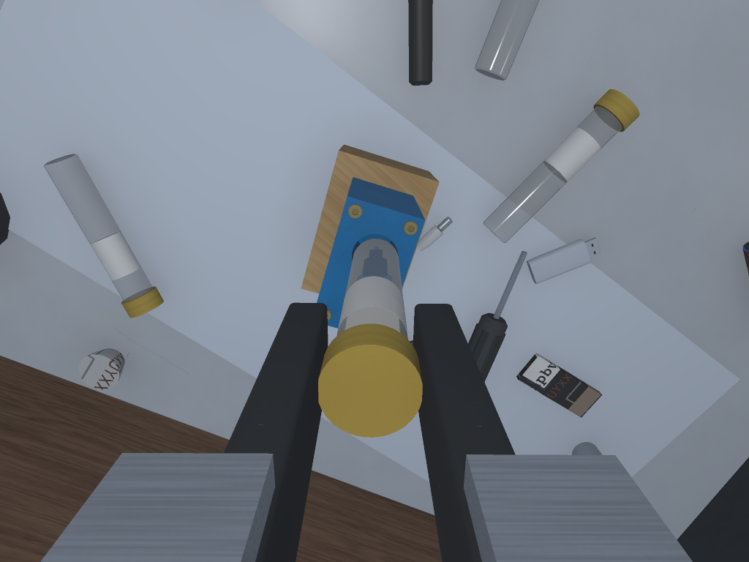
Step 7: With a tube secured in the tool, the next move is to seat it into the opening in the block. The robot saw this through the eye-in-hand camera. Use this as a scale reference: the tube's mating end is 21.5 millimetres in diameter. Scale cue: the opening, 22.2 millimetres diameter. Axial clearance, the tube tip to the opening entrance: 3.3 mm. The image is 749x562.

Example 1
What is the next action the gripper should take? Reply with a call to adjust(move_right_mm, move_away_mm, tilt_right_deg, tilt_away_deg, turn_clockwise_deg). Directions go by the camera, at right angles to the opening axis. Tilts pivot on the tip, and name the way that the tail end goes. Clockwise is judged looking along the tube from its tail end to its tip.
adjust(-0.4, -0.9, 1, 1, 0)
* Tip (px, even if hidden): (375, 260)
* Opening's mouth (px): (374, 256)
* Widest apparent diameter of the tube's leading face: 41 px
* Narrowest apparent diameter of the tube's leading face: 39 px
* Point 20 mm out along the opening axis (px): (375, 269)
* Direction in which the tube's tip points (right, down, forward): [0.01, -0.32, 0.95]
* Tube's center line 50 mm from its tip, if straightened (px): (376, 299)
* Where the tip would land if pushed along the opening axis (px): (375, 258)
